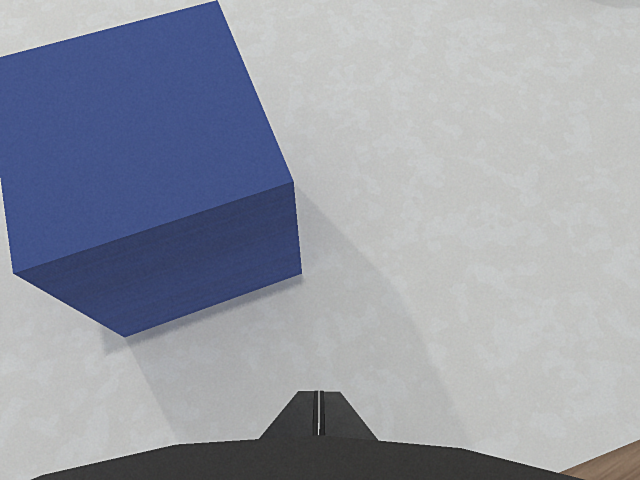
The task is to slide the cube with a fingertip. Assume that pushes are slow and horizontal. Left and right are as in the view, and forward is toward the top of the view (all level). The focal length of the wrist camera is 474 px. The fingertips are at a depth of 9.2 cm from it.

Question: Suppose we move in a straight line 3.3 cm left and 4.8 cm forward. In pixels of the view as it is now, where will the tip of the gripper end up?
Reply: (177, 188)

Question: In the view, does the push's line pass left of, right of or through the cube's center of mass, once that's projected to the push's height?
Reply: Through it

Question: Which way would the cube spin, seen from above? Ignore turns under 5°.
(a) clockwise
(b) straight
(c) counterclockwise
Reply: b
